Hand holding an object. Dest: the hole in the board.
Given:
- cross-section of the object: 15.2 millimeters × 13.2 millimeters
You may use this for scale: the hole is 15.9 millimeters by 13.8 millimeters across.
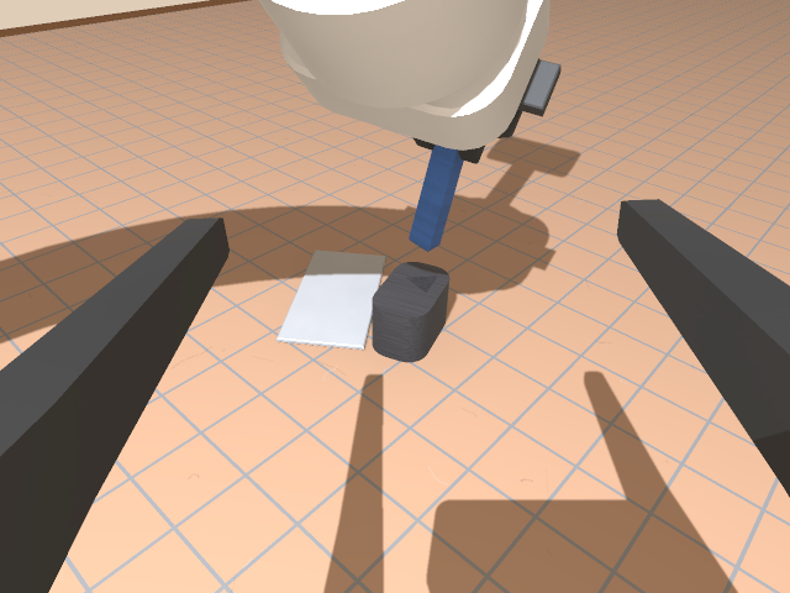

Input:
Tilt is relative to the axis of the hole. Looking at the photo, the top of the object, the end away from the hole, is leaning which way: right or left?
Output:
right
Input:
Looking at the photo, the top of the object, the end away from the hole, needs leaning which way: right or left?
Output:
left
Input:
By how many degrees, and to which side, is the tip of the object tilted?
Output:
12° to the left
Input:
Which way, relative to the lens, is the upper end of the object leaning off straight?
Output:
Away from the lens
